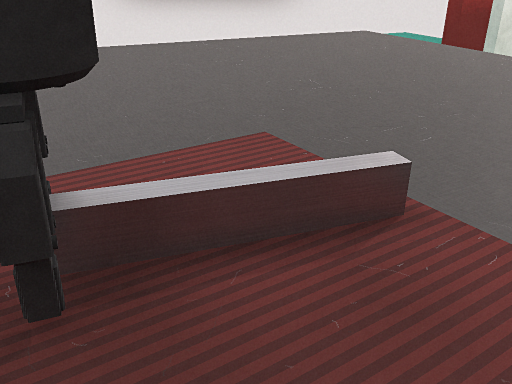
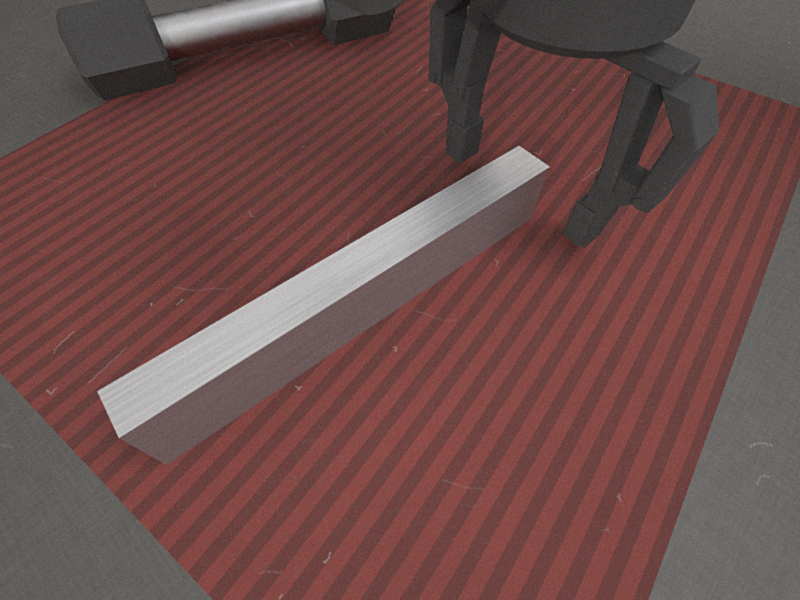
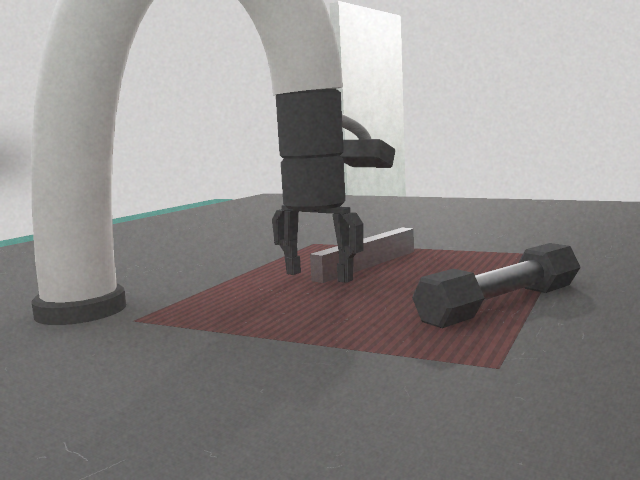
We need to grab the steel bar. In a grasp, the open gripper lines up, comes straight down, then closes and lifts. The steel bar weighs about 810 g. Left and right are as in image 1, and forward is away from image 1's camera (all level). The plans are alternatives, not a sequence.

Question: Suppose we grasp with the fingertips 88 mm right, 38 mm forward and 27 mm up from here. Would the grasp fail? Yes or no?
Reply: Yes

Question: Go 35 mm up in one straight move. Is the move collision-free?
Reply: Yes.

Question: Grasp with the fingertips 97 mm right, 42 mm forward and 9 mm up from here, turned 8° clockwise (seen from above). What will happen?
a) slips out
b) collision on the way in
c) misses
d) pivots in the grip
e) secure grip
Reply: e

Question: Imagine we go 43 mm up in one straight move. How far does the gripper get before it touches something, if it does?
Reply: All the way

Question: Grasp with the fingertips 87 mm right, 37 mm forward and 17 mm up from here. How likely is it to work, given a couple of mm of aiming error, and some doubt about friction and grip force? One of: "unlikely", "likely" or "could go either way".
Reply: likely

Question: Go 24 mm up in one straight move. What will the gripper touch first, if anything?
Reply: Nothing

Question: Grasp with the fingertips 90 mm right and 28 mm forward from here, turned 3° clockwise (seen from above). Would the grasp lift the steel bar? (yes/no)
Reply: yes

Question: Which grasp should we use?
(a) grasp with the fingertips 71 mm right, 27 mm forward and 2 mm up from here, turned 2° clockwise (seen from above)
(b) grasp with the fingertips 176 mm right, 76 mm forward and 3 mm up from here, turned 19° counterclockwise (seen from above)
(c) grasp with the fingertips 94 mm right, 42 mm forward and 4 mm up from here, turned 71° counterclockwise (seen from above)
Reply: (a)
